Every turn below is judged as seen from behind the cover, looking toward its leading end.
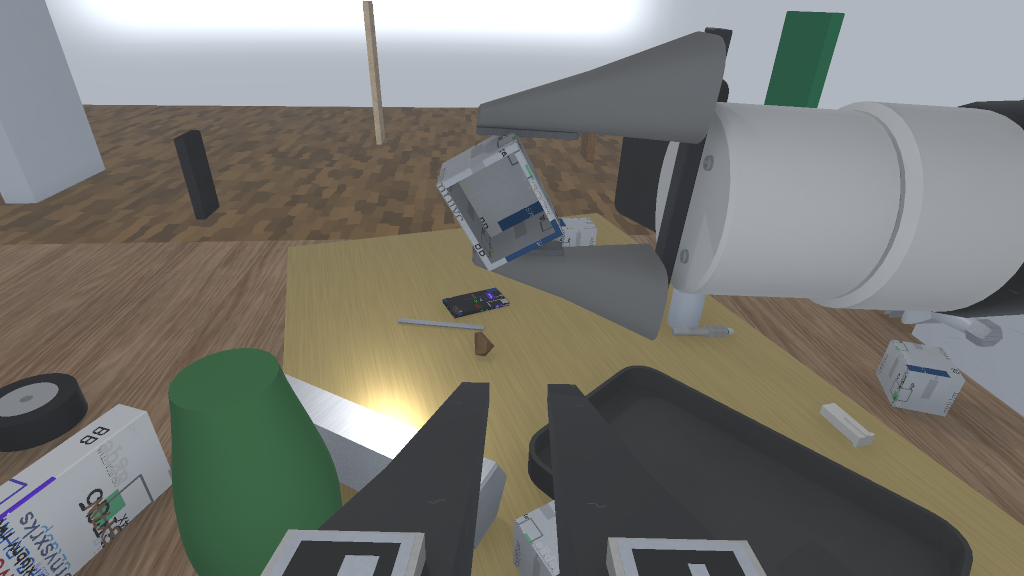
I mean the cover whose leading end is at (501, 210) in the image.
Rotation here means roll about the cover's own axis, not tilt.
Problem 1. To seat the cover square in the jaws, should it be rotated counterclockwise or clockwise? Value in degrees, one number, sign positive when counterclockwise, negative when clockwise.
+31.4

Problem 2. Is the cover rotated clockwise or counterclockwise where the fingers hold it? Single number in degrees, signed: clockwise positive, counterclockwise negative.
+31.4

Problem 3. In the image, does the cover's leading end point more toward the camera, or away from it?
toward
